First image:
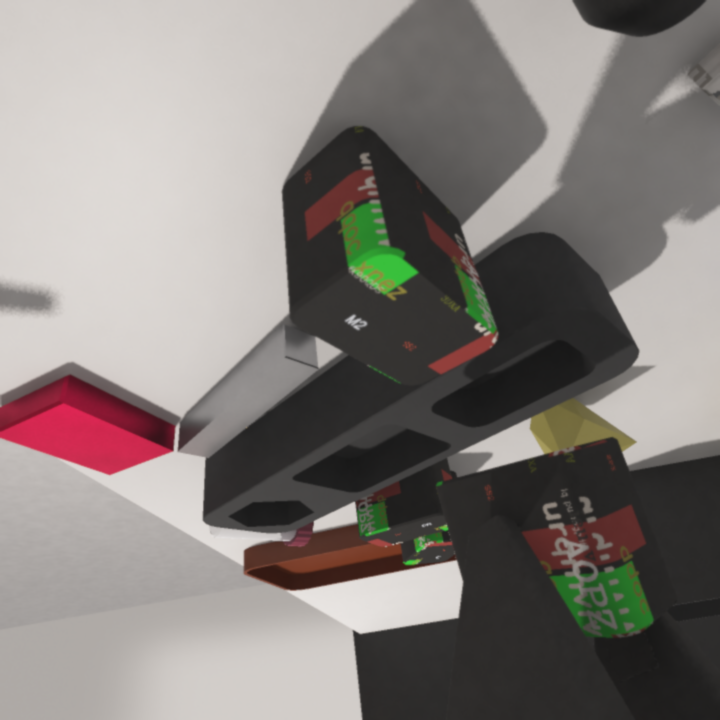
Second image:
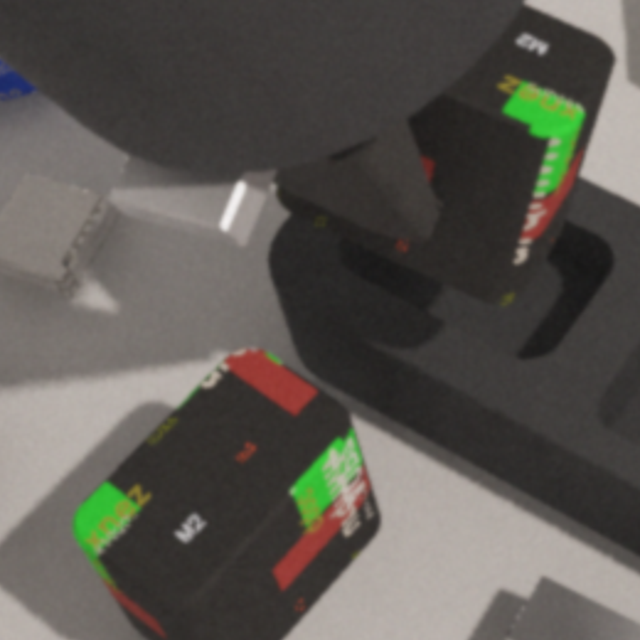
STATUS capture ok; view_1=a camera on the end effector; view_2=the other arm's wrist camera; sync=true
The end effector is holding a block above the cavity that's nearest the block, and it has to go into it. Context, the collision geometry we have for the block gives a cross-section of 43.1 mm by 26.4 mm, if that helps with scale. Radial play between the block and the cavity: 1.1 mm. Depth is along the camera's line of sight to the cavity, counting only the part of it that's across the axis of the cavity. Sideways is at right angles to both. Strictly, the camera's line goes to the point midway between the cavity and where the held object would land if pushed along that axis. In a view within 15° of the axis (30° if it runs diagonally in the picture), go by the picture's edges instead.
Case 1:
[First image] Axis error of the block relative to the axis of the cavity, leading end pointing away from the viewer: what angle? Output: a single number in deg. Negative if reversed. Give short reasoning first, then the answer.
If it were straight, the block would be seen about 71° from end-on
It's seen about 90° from end-on
Its rear end leans 90 - 71 = 19° away from the viewer, so its leading end points toward the viewer
Final answer: -19

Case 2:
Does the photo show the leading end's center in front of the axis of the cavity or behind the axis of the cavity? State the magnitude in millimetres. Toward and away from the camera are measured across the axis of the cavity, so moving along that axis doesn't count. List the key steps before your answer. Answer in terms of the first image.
The first image: leading end at [520, 460], cavity at [510, 389]
The second image: leading end at [421, 211], cavity at [475, 253]
Let g be the gap along the axis, d the offset away from the first image's camera, and s the offset to the right in the first image
s ≈ -3.7 mm
In the first image it looks 18.1 mm out along the axis: 0.89 g + 0.45 d + 0.01 s = 18.1
In the second image it looks -7.6 mm across the axis (right is positive): 0.91 d - 0.41 s = -7.6
Solving: g = 25.4 mm, d = -10.0 mm
Final answer: in front, 10.0 mm

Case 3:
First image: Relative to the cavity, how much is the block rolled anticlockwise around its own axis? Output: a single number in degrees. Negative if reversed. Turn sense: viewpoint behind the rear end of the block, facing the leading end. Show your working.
Across its leading end, its midline runs from [460, 476] to [594, 441]
Matched to the cavity, that would run from [453, 478] to [600, 439]
So it's rolled about 10° anticlockwise
Final answer: 10

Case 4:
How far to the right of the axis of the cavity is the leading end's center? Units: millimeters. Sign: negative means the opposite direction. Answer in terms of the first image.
-3.7
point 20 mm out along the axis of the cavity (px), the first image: [531, 450]
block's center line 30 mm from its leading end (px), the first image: [560, 583]
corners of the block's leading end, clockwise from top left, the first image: [431, 484], [566, 448], [618, 435], [487, 470]
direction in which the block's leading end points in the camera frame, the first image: [-0.24, -0.93, 0.27]
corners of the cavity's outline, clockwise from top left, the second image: [416, 145], [627, 249], [539, 371], [324, 257]
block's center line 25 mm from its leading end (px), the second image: [448, 95]
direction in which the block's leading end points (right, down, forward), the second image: [-0.23, 0.66, 0.72]
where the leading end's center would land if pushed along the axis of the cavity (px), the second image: [438, 296]
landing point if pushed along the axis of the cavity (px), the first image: [493, 377]
